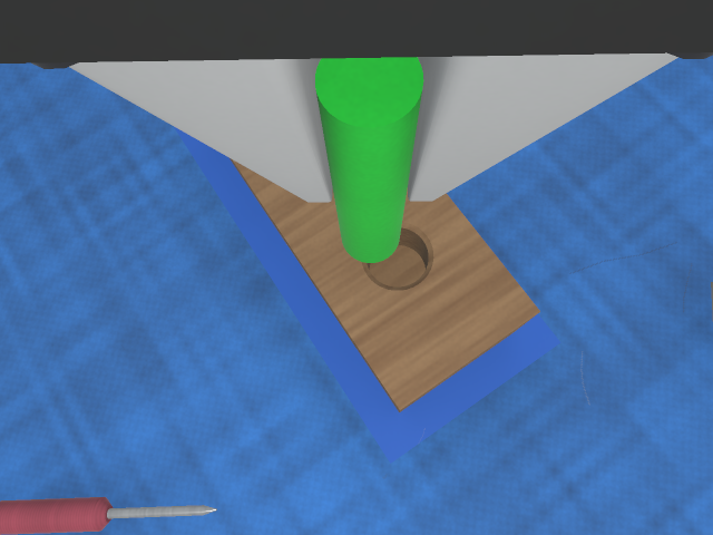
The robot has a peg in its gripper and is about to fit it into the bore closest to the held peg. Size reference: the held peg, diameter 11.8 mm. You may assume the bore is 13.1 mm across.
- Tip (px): (370, 234)
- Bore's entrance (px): (397, 255)
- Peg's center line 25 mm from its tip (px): (370, 182)
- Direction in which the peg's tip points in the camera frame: [0.03, 0.27, 0.96]
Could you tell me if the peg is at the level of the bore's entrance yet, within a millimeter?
No
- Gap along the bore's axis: 5.5 mm
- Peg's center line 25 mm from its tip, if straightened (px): (362, 181)
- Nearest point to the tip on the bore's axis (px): (397, 247)
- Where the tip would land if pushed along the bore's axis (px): (371, 243)
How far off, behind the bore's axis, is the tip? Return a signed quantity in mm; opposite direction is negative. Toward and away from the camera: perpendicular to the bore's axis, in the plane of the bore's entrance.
+3.0
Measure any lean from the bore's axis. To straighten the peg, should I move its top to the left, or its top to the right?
Top to the left
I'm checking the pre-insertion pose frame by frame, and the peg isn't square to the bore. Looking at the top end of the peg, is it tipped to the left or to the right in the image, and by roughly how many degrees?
To the right, about 2.5°
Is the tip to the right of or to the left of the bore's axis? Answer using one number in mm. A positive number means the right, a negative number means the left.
-5.1
